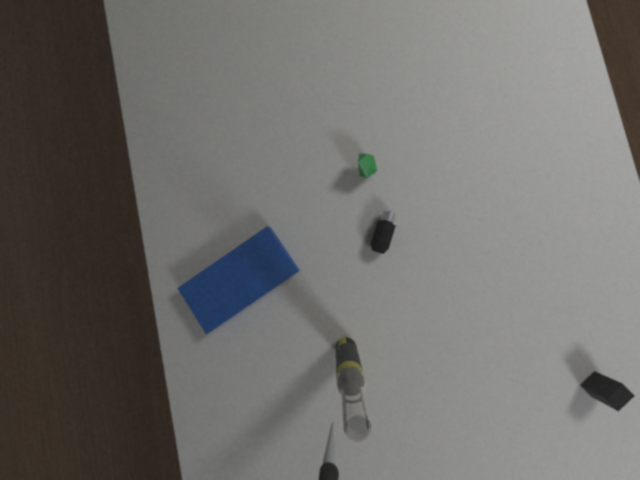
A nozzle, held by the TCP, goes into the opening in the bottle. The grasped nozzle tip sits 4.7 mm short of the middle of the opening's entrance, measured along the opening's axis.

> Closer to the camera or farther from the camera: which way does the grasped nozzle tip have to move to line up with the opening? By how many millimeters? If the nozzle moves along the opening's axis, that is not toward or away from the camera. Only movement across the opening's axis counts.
farther, 5.9 mm
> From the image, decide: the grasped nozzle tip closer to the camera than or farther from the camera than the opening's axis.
closer
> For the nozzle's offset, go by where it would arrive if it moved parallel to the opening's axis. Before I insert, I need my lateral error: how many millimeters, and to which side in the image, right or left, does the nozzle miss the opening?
14.1 mm, left
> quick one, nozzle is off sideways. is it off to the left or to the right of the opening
to the left
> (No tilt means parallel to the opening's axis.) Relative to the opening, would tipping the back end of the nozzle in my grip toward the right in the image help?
Yes
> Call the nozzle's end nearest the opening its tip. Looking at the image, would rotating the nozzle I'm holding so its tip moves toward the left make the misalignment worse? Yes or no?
No
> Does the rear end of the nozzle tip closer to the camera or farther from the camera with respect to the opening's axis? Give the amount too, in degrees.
closer, 2°
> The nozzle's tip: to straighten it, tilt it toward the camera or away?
Toward, by 2°.
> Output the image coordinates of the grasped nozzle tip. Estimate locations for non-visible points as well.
(332, 423)
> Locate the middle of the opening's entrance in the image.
(357, 427)
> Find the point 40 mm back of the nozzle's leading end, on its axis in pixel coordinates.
(328, 474)
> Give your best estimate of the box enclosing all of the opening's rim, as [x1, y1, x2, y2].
[345, 415, 369, 439]
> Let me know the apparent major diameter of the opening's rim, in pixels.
24 px
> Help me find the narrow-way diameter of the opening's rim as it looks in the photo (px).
23 px
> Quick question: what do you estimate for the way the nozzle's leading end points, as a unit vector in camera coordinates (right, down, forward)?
[0.09, 0.10, 0.99]
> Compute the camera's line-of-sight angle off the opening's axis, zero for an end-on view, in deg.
31°
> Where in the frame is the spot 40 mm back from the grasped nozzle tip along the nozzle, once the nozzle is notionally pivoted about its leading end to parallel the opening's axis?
(332, 478)
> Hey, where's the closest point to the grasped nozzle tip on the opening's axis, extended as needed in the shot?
(357, 432)
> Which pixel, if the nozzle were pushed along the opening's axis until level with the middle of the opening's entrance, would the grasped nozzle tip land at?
(332, 418)
